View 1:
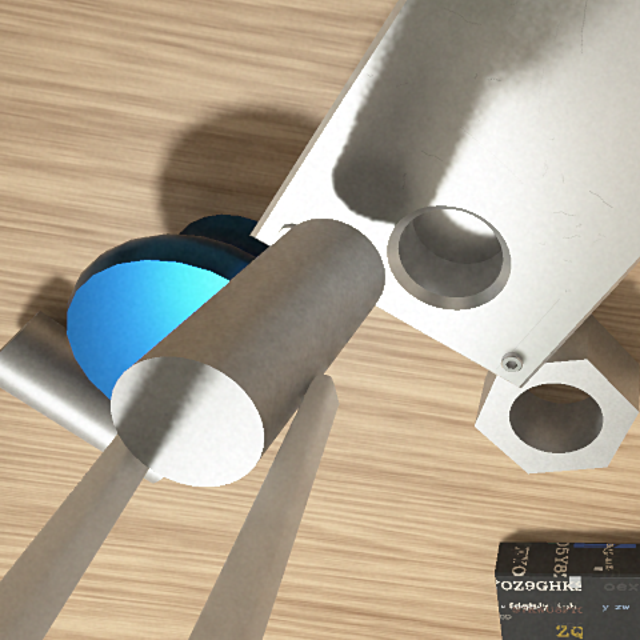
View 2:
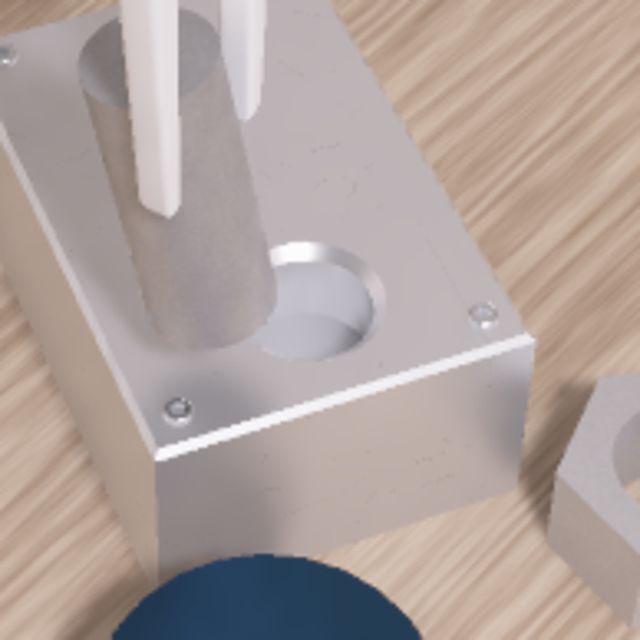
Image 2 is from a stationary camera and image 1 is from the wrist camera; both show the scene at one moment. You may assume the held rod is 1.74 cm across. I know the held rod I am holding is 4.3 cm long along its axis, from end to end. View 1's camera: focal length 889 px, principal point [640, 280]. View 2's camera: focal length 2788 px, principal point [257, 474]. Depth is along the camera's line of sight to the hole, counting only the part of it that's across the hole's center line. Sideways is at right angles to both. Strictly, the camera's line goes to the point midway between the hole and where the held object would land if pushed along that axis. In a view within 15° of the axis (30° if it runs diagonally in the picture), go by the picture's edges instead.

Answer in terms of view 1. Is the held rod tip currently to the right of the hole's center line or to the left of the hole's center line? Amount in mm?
Left, 16.7 mm
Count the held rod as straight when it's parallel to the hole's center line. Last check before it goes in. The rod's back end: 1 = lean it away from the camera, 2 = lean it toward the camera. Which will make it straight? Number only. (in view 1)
1
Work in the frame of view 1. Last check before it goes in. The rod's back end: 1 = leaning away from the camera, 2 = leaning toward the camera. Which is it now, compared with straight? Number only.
2
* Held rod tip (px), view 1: [331, 269]
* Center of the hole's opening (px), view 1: [449, 259]
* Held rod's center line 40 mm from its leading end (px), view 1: [202, 408]
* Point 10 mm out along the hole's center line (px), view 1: [438, 292]
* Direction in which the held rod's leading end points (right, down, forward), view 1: [0.06, -0.41, 0.91]
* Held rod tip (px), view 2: [212, 299]
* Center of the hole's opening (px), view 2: [308, 301]
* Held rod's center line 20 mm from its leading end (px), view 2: [184, 193]
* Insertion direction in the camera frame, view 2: [-0.01, 0.61, 0.80]
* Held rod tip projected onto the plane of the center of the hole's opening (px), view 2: [212, 360]
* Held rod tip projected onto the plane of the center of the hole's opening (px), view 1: [352, 229]
